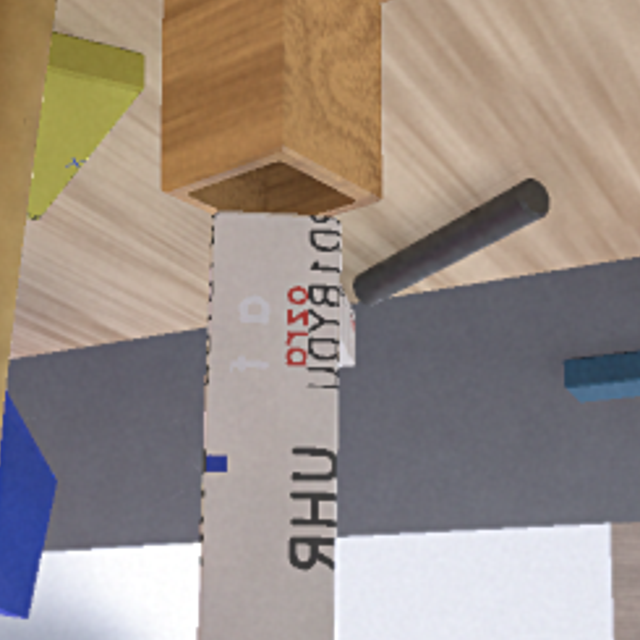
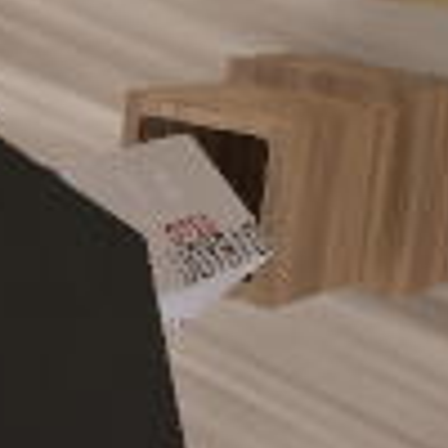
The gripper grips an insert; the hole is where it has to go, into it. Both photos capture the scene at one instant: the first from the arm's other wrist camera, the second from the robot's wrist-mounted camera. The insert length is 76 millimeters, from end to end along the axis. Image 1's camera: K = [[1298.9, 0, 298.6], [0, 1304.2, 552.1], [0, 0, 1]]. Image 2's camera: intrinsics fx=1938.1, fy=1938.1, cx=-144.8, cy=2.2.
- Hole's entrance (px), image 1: [272, 197]
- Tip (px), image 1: [274, 239]
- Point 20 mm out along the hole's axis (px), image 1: [271, 379]
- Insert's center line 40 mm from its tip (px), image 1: [264, 617]
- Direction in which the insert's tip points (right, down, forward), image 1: [0.02, -0.98, 0.20]
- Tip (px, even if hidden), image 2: [182, 231]
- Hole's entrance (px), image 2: [194, 197]
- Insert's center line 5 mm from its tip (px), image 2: [157, 239]
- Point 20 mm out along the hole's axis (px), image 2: [80, 219]
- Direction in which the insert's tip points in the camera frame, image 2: [0.57, -0.05, 0.82]
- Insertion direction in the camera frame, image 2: [0.62, -0.01, 0.79]
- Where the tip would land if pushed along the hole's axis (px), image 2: [213, 224]
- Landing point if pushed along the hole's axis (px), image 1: [274, 186]
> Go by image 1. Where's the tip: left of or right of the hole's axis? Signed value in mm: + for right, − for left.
0.2
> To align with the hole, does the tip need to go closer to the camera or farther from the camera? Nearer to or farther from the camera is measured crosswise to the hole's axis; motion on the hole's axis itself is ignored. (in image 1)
Farther
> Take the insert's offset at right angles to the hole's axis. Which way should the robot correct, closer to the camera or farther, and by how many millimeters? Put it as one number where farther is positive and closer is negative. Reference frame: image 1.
+3.0 mm
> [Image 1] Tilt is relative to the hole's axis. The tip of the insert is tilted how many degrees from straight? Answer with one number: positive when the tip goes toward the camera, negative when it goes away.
-4°
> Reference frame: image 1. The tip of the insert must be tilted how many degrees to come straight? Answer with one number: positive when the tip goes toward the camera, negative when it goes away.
+4°
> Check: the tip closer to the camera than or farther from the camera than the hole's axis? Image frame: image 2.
Closer
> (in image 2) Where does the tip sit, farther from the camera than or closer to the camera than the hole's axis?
Closer
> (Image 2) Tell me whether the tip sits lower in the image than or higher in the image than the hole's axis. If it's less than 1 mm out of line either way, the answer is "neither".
Lower
